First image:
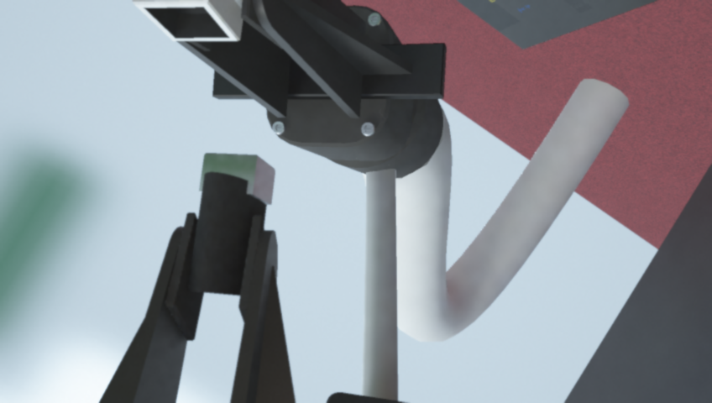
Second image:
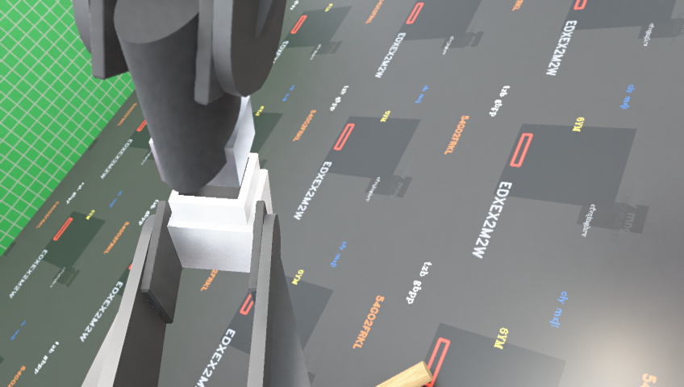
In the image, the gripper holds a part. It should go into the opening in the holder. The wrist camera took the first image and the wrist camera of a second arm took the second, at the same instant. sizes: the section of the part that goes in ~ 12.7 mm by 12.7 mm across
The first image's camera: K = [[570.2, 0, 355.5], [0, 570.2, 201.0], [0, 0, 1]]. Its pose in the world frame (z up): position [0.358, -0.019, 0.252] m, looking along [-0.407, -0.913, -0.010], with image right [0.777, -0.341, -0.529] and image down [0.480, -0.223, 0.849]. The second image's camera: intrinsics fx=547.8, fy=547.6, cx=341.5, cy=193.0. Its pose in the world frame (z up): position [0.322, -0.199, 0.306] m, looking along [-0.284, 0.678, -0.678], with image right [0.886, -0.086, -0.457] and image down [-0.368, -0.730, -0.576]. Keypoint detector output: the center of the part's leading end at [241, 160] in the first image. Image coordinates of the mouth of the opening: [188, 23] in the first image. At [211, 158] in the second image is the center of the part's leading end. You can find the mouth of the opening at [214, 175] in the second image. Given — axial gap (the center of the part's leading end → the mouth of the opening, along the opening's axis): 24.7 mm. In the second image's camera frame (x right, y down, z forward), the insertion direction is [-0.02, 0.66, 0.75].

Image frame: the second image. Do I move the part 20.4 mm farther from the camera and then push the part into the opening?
Yes. It's already straight, so go ahead.
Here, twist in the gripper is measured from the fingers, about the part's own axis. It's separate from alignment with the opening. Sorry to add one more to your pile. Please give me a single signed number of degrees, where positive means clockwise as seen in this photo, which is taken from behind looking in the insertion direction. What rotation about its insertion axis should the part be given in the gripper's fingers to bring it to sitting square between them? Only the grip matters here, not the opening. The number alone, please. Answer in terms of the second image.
11
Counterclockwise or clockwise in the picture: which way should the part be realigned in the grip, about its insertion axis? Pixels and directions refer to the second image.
clockwise
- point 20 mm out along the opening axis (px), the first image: [174, 112]
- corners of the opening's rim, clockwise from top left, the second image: [193, 152], [249, 156], [237, 199], [177, 195]
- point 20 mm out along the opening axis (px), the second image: [199, 106]
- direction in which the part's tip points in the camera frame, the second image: [-0.02, 0.66, 0.75]
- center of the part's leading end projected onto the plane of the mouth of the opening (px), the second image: [230, 245]
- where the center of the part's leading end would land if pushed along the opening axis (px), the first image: [254, 62]
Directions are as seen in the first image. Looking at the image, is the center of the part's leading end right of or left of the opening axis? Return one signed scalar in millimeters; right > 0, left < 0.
15.4
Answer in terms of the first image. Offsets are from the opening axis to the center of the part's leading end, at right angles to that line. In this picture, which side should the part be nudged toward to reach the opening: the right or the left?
It should be nudged toward the left.
